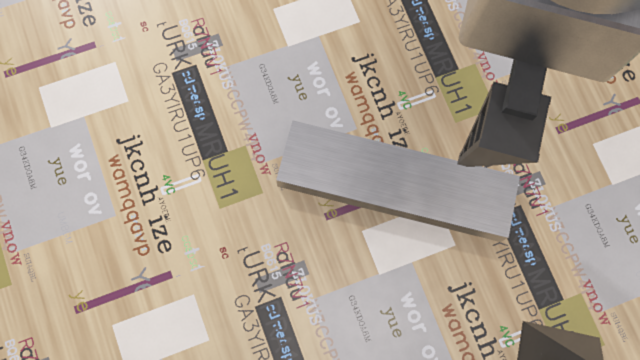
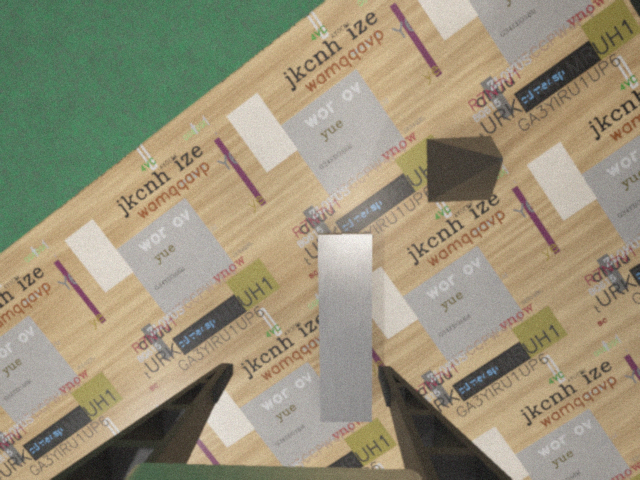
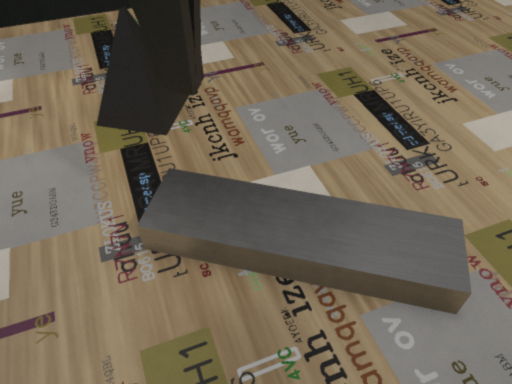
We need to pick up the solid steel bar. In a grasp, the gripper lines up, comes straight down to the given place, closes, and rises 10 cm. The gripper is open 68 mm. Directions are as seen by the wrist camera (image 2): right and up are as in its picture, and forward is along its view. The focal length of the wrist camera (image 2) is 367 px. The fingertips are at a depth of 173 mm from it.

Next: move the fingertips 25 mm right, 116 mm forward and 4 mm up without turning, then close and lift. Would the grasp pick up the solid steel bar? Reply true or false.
true

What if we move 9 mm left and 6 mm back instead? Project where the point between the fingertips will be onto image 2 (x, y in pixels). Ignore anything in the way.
(285, 374)

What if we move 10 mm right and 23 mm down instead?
(327, 418)
